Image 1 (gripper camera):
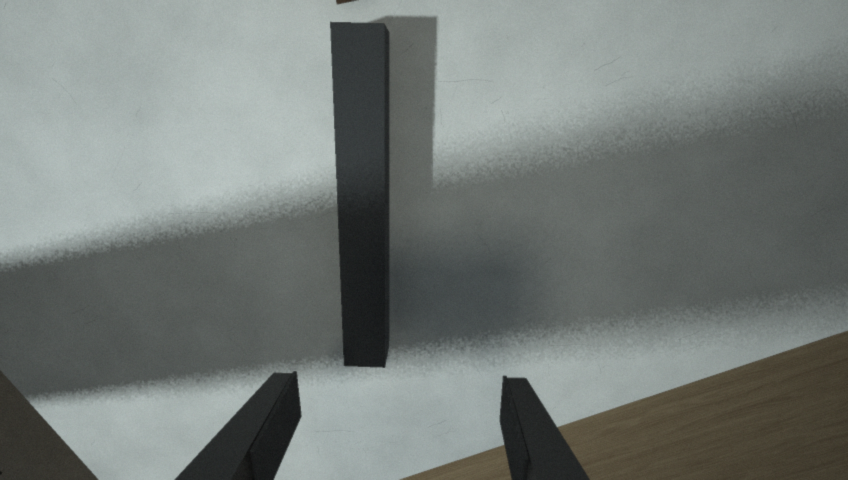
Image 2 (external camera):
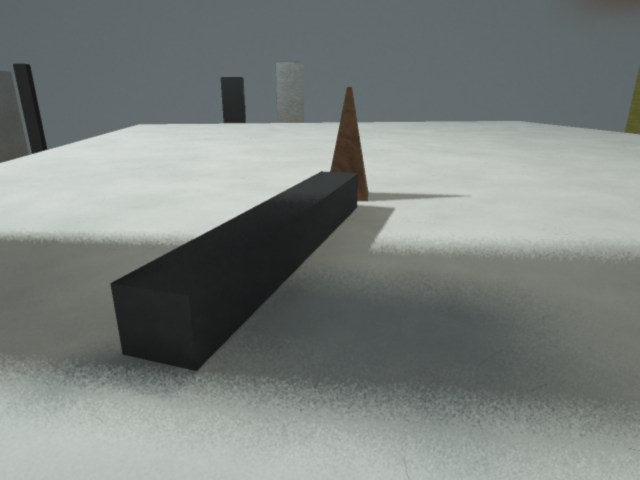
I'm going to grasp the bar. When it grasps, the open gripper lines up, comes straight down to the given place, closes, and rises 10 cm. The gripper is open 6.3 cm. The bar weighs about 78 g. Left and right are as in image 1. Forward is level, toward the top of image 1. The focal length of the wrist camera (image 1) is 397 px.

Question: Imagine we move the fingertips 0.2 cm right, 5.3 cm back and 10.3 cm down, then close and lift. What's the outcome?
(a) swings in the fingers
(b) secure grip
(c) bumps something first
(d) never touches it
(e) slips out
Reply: c

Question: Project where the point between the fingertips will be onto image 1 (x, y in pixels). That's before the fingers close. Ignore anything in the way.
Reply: [420, 352]

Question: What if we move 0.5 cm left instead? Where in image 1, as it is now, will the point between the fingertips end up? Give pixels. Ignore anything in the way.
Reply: [384, 395]

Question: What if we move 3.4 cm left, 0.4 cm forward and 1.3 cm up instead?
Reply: [274, 415]

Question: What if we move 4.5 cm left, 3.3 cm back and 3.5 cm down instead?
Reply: [302, 402]

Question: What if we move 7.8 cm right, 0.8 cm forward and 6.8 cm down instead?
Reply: [578, 285]
